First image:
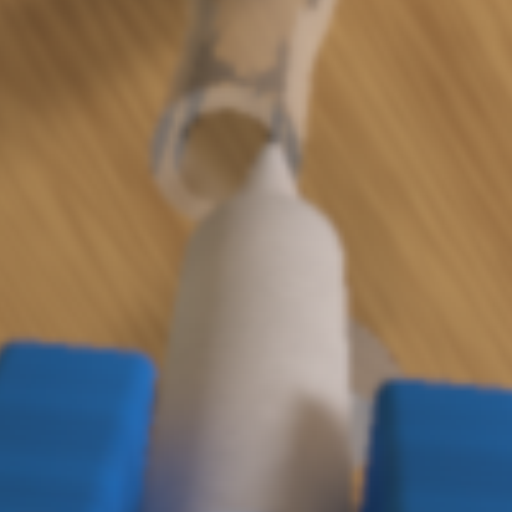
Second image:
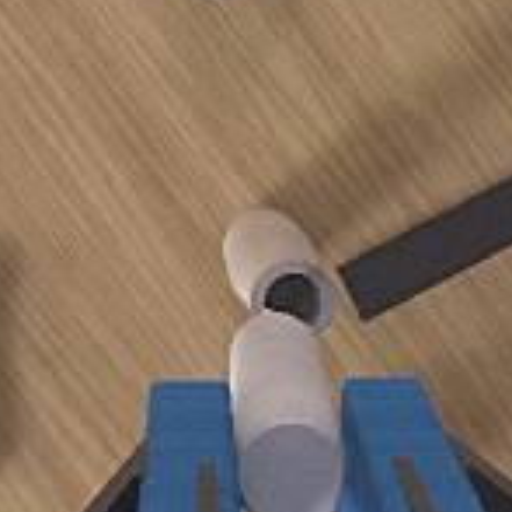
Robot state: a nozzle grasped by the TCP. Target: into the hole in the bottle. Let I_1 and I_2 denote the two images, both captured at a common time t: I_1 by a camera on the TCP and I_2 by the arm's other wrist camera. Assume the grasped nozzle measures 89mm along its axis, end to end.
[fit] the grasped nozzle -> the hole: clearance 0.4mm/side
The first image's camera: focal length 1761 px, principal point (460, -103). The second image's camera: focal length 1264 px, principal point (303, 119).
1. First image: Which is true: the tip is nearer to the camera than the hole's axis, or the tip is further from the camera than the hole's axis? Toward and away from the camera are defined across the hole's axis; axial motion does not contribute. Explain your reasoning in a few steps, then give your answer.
Tip at (271, 153), hole at (225, 157)
Gap along the axis ≈ 1.5 mm
Pushed straight in, it lands at (271, 147)
Its miss has a component of 16.8 px nearer to the camera
Scale that way ≈ 8.43 px/mm
Offset = 16.8 / 8.43 = 2.0 mm
Answer: Nearer

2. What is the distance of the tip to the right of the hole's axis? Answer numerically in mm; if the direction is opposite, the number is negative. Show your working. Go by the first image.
Tip at (271, 153), hole at (225, 157)
Gap along the axis ≈ 1.5 mm
Pushed straight in, it lands at (271, 147)
Its miss has a component of 43.7 px to the right
Scale that way ≈ 9.07 px/mm
Offset = 43.7 / 9.07 = 4.8 mm
Answer: 4.8

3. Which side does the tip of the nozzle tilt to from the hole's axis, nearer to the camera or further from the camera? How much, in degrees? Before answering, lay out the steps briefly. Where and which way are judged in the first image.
If it were straight, the nozzle would be seen about 23° from end-on
It's seen about 19° from end-on
Its back end leans 23 - 19 = 4° nearer to the camera, so its tip points further from the camera
Answer: Further, 4°

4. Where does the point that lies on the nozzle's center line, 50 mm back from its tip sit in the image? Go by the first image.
(257, 352)

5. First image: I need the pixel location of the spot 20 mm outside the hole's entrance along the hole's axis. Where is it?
(208, 235)

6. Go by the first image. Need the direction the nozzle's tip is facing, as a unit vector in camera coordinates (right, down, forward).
[-0.08, -0.19, 0.98]

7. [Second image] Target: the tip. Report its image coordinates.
(268, 313)

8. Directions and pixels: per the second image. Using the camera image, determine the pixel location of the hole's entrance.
(293, 303)

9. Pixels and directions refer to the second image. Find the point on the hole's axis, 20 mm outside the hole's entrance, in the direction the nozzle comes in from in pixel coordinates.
(302, 319)

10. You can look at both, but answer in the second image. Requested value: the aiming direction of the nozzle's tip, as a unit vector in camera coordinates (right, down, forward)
[-0.06, -0.07, 1.00]

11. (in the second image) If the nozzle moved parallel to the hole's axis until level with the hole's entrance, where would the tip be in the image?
(267, 312)
